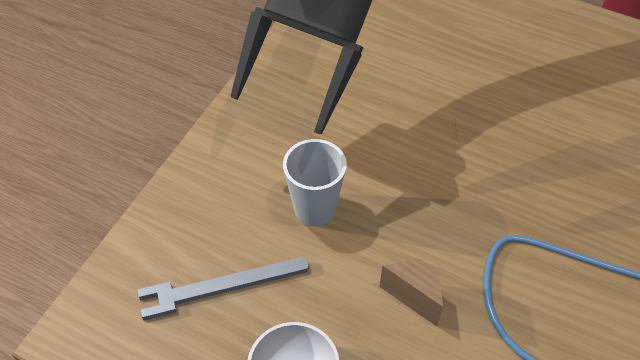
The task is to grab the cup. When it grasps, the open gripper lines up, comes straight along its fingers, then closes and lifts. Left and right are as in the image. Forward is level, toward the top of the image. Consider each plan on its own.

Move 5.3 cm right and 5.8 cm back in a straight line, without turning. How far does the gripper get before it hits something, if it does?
All the way

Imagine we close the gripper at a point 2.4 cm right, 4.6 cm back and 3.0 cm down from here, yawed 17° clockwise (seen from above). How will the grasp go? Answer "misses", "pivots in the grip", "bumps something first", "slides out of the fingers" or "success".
misses

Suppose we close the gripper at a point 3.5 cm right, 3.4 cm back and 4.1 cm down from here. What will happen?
It's held firmly, and lifts cleanly.

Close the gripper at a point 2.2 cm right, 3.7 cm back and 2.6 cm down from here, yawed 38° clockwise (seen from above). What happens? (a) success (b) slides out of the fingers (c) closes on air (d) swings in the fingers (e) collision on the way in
c

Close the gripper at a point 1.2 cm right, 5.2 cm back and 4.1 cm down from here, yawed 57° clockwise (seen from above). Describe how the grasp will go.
A finger hits the cup on the way in.

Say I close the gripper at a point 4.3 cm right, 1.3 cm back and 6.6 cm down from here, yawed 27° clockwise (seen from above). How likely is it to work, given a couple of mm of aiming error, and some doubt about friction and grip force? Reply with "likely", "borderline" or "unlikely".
borderline

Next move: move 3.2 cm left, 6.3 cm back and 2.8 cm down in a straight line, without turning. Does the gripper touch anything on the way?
No

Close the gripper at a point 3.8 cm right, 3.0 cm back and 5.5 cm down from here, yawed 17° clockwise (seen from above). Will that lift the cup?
Yes.

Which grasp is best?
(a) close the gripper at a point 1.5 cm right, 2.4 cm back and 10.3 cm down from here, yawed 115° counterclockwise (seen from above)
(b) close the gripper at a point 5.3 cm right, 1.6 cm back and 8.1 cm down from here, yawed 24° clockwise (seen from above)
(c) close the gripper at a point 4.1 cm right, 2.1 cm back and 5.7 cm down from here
(c)

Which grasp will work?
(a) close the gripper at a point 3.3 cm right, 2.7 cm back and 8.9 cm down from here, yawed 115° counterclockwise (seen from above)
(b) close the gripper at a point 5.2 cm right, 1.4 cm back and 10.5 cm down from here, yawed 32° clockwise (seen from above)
(a)

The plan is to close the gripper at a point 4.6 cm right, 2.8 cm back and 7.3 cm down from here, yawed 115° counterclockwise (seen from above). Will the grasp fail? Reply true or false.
false
